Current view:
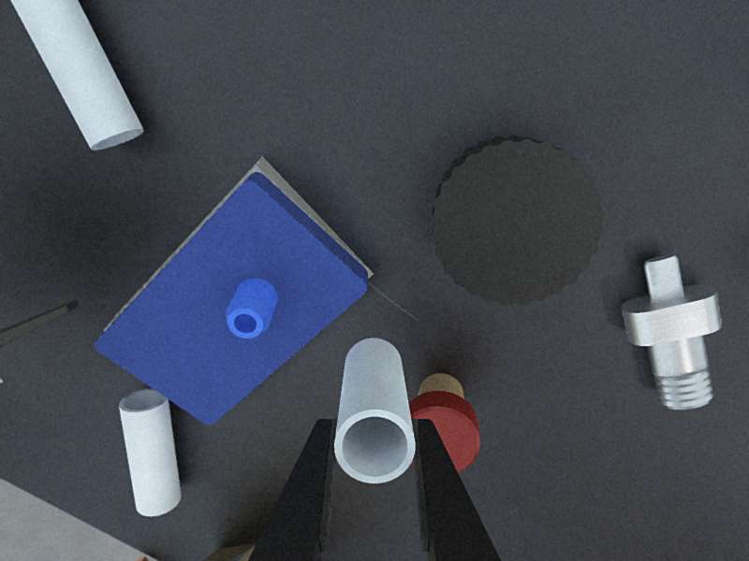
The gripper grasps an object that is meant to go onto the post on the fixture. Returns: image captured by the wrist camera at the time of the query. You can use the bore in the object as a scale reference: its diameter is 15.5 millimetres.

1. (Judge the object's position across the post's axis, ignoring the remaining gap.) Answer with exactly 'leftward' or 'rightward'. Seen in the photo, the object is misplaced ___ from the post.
rightward
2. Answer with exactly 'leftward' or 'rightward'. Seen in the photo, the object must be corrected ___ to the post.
leftward
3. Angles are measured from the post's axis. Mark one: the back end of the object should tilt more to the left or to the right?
right
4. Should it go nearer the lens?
Yes
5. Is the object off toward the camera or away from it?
away
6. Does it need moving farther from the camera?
No.
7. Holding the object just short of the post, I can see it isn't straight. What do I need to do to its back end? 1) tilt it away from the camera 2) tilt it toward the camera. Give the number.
1
